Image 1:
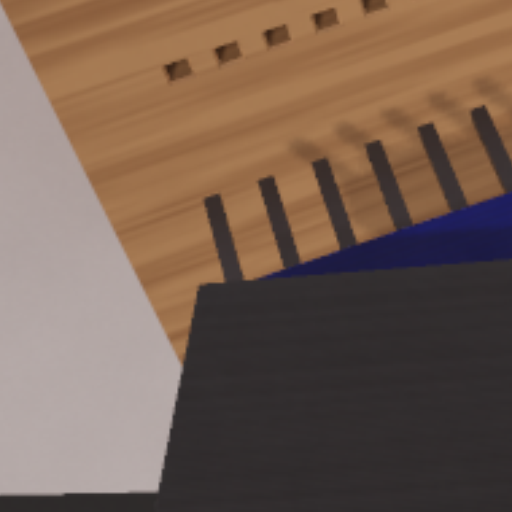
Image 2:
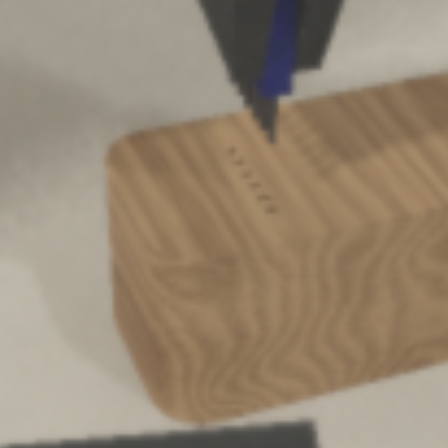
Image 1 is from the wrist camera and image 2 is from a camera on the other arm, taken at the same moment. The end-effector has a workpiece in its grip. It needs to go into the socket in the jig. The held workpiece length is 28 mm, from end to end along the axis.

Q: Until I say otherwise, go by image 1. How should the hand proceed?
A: It's lined up and straight, so push it straight in.
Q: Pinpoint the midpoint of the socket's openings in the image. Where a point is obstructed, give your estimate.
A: (302, 29)
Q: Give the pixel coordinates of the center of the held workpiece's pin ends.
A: (347, 156)
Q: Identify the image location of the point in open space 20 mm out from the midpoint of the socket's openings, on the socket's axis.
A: (379, 240)
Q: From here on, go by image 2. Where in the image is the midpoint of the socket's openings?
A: (250, 178)
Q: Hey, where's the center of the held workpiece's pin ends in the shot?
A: (252, 111)
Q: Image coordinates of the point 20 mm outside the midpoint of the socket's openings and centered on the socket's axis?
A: (252, 69)
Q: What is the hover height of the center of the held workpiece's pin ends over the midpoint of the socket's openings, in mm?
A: 13
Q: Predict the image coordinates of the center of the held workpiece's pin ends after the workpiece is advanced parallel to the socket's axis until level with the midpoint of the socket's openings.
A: (251, 179)
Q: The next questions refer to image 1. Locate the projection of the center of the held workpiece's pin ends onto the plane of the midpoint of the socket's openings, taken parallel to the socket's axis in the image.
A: (301, 30)
